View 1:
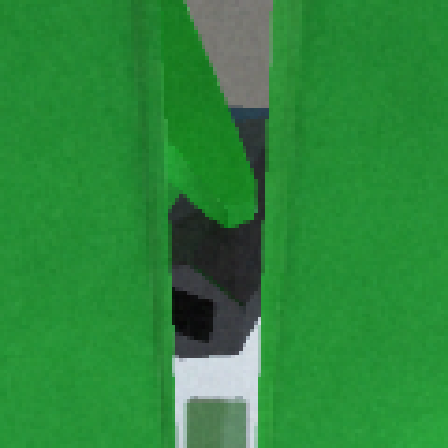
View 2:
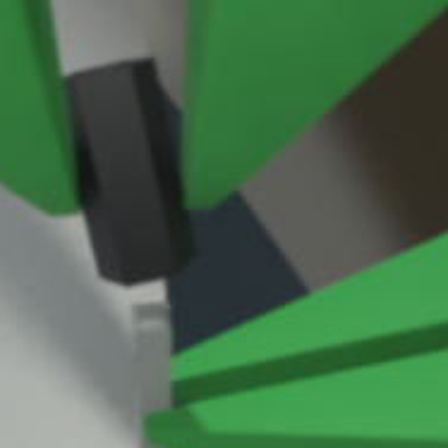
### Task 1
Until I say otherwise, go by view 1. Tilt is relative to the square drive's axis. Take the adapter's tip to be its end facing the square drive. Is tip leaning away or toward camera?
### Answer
toward
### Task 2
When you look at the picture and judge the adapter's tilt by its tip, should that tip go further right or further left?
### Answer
The tip should go further right.
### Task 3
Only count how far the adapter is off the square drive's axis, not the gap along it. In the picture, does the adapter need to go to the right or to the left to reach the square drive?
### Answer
It needs to go to the right.
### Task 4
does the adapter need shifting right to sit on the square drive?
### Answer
yes
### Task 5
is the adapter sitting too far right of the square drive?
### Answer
no
